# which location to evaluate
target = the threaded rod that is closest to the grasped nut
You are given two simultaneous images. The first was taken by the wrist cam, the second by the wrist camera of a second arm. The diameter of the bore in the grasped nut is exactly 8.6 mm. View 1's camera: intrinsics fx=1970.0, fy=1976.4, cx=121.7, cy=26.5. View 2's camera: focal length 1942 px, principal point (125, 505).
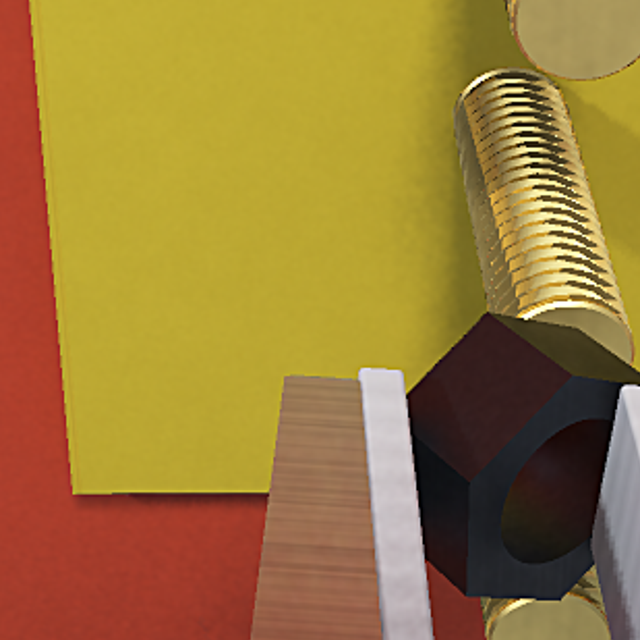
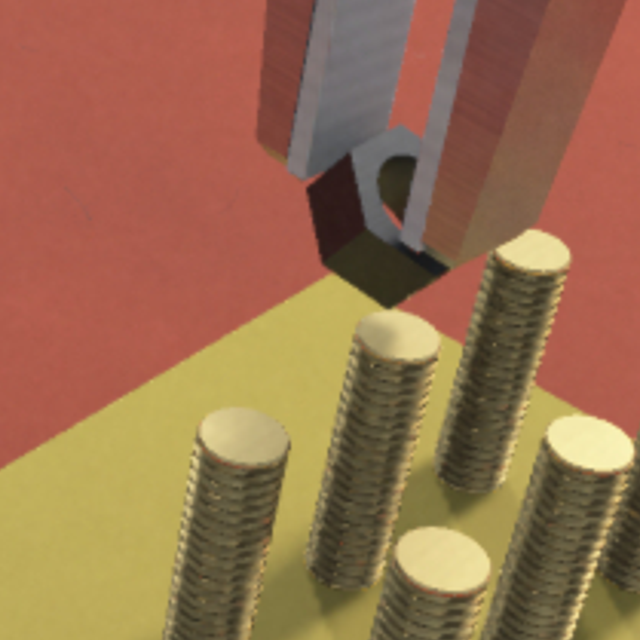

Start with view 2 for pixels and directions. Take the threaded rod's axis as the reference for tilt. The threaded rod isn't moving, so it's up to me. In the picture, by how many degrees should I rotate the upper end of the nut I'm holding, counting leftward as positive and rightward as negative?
29°
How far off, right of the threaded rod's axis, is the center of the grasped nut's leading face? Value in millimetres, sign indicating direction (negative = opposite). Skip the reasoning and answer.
-4.4
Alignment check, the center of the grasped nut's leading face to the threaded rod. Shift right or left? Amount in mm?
4.4 mm right
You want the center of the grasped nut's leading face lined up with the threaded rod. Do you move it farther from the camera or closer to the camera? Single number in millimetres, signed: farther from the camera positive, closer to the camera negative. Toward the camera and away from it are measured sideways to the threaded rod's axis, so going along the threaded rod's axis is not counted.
-3.7
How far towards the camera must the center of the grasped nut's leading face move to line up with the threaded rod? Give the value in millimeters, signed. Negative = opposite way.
3.7
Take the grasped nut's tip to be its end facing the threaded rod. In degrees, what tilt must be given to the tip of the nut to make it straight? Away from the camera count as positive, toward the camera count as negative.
-18°
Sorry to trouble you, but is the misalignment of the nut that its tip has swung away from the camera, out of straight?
Yes
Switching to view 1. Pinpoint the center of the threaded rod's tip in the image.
(566, 358)
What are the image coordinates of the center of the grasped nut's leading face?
(480, 422)
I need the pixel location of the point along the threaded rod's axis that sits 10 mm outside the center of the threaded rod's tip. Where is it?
(594, 475)
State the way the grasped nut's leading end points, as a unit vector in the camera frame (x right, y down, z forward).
[-0.51, -0.37, 0.78]
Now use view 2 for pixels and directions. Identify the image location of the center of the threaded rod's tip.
(399, 334)
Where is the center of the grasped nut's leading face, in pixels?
(369, 236)
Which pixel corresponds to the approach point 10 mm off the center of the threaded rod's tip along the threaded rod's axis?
(422, 238)
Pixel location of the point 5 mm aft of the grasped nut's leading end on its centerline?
(405, 209)
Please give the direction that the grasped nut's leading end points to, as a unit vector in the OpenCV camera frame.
[-0.50, 0.36, 0.79]
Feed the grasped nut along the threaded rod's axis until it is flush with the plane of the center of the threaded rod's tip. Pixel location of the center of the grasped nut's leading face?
(355, 301)
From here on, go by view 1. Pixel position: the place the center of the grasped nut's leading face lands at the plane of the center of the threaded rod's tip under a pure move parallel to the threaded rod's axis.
(467, 344)
